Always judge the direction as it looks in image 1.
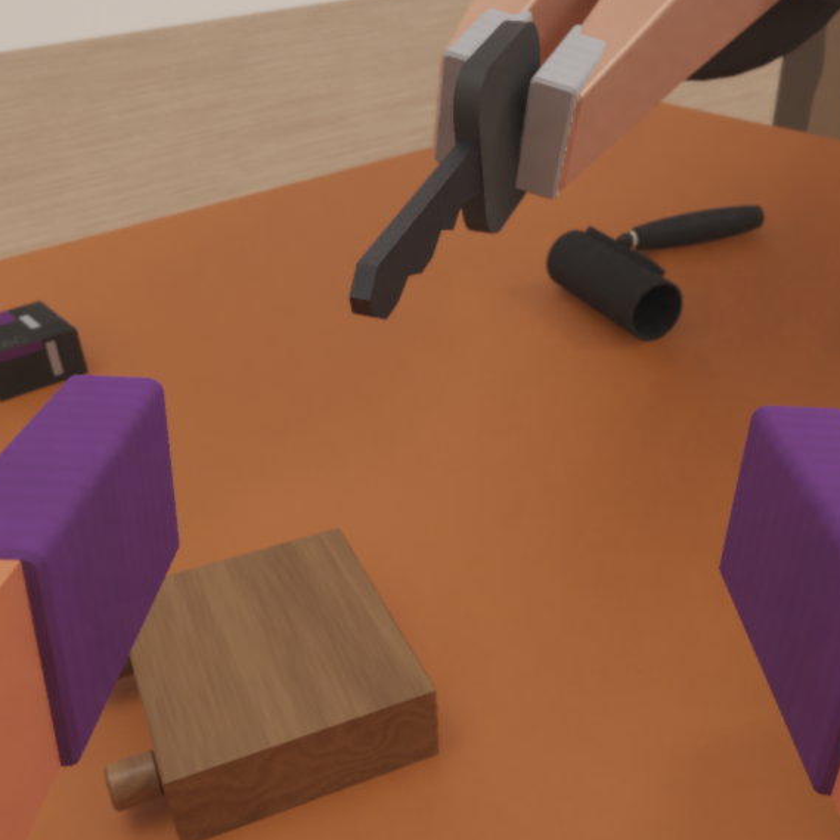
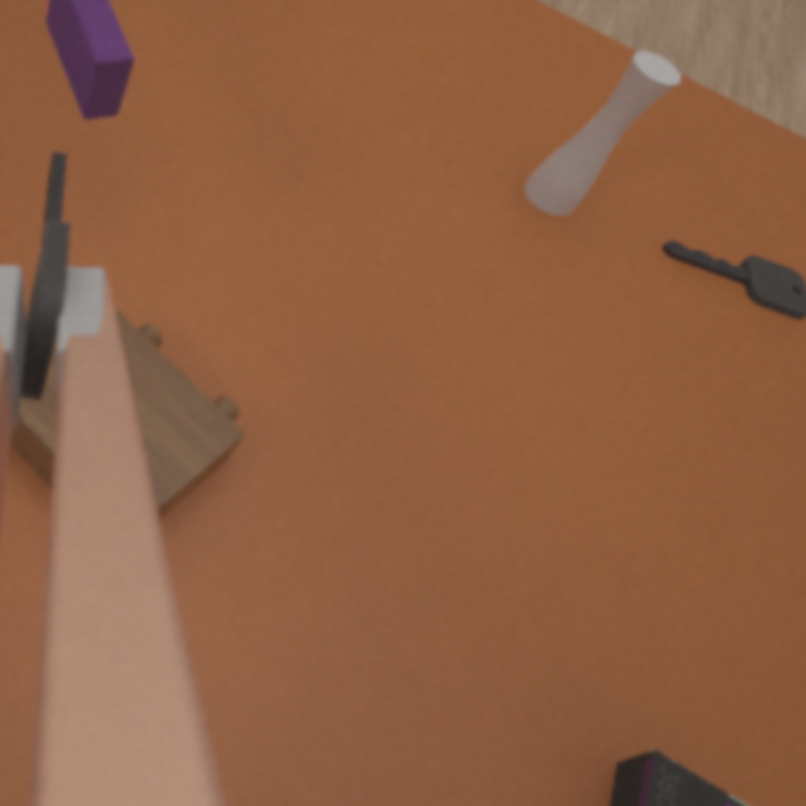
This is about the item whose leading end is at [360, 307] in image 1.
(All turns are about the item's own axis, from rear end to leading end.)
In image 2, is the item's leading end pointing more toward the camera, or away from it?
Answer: away
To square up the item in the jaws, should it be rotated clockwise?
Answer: yes
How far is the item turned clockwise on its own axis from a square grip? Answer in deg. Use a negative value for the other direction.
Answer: -11.7
